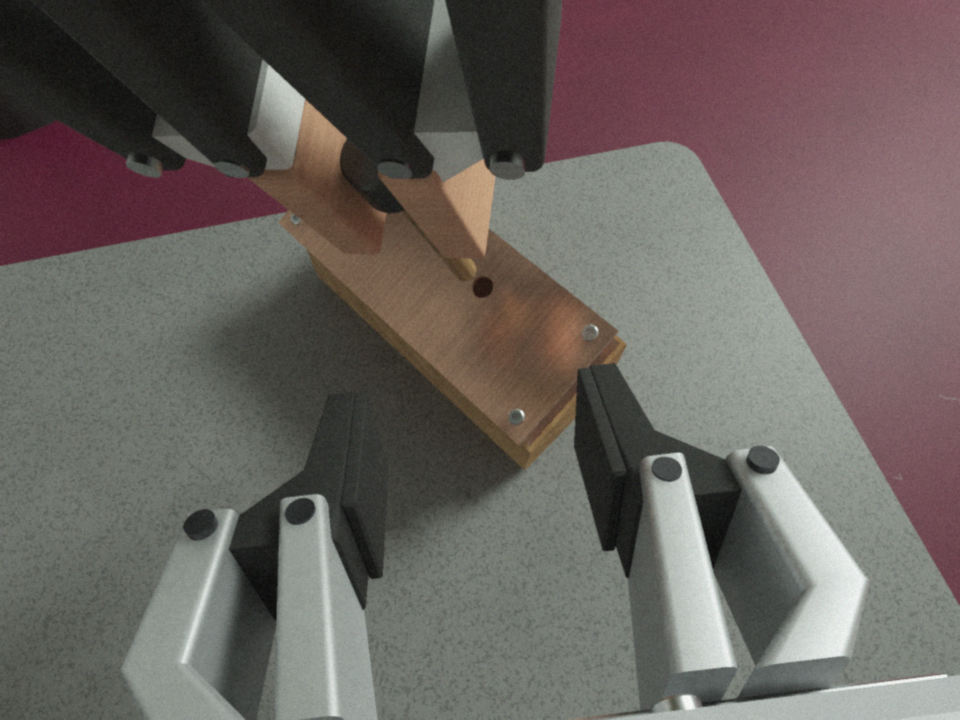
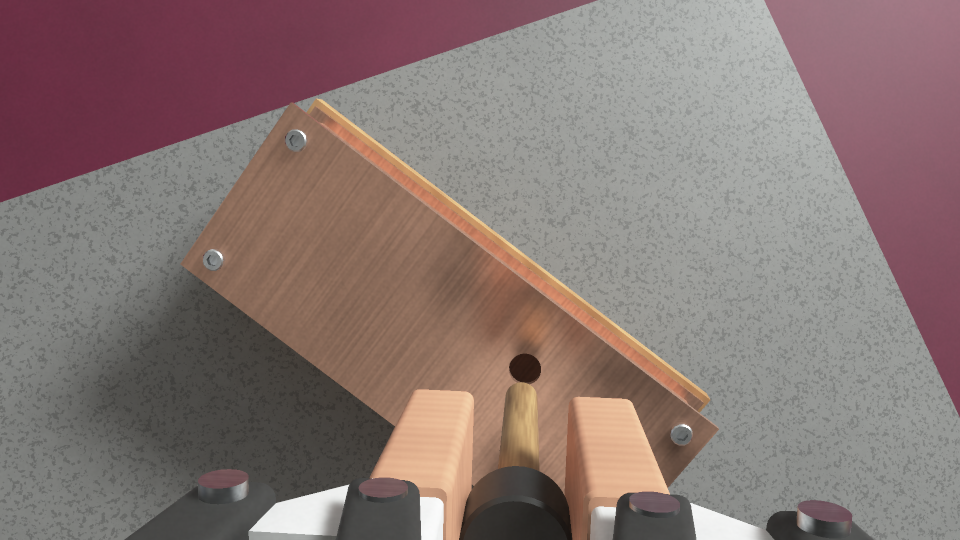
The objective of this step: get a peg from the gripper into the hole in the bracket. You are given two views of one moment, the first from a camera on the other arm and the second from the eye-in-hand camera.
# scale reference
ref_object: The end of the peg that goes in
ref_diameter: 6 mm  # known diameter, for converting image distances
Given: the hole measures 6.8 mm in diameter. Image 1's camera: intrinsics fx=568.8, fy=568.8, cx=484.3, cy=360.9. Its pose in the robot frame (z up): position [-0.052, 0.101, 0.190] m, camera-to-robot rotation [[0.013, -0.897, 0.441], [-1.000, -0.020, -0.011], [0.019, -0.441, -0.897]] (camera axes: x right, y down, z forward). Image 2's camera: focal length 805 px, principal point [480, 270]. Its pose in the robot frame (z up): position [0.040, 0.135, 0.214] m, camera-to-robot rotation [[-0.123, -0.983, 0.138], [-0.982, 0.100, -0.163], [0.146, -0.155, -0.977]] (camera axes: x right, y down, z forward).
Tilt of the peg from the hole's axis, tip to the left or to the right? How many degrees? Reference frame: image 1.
left, 2°
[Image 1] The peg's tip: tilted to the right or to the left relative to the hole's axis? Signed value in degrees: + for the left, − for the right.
+2
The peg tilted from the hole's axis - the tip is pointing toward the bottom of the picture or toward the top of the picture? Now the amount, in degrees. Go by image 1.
down, 1°
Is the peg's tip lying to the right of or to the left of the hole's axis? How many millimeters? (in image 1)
0 mm
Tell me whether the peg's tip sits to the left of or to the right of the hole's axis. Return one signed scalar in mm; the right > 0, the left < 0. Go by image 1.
0
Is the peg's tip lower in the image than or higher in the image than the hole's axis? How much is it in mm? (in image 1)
lower, 1 mm
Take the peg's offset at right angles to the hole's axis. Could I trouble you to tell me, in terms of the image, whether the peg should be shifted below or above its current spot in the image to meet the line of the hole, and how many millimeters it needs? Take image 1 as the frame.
Above, 1 mm
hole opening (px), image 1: [482, 287]
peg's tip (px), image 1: [465, 270]
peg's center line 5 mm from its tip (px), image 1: [460, 264]
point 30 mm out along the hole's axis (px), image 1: [451, 251]
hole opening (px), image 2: [524, 369]
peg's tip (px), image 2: [521, 397]
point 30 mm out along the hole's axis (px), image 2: [518, 417]
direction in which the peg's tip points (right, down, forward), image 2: [0.06, -0.14, 0.99]
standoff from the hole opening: 17 mm
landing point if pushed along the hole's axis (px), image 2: [524, 372]
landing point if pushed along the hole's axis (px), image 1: [481, 289]
